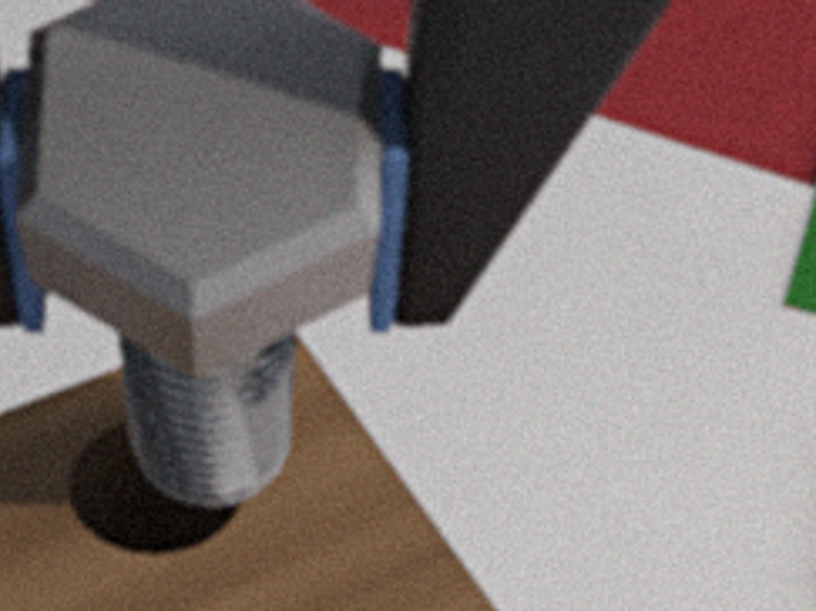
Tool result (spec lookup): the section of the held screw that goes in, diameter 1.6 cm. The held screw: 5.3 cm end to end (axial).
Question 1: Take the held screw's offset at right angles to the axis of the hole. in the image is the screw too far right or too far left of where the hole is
too far right

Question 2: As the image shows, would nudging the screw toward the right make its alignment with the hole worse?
Yes

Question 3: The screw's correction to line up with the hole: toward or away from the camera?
Toward

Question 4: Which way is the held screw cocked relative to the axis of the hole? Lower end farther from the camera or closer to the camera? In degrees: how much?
farther, 18°

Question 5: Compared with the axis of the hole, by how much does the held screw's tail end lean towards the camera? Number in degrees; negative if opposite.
18
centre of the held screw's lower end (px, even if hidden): [210, 434]
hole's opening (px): [156, 484]
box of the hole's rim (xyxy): [68, 417, 244, 554]
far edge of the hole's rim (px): [153, 417]
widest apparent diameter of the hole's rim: 177 px
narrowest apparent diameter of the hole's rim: 137 px
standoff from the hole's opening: 2.4 mm
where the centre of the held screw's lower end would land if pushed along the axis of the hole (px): [210, 450]
